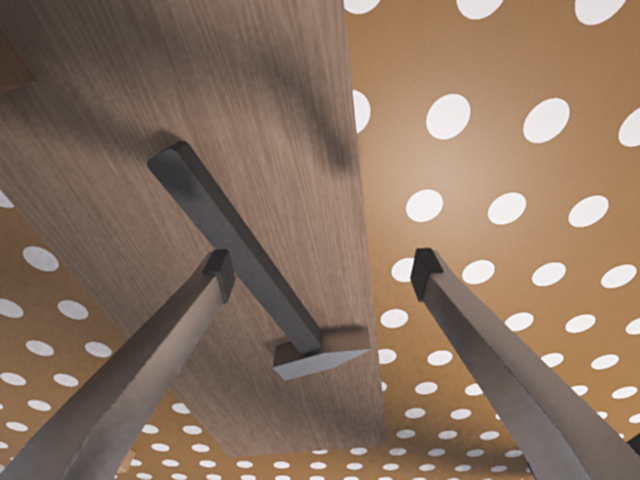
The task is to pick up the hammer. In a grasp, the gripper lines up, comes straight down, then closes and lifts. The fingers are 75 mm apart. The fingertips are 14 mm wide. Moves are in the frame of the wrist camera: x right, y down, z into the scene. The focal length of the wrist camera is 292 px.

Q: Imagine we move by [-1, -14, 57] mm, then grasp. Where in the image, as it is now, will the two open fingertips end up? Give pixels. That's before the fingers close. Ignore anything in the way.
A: [259, 234] and [381, 233]

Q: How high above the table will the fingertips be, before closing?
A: 6 mm

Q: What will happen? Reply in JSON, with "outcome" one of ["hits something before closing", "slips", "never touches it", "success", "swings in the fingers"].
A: {"outcome": "hits something before closing"}

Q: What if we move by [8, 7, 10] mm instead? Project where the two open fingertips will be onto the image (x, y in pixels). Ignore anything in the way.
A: [255, 278] and [422, 277]

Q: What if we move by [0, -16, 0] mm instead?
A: [232, 226] and [412, 225]
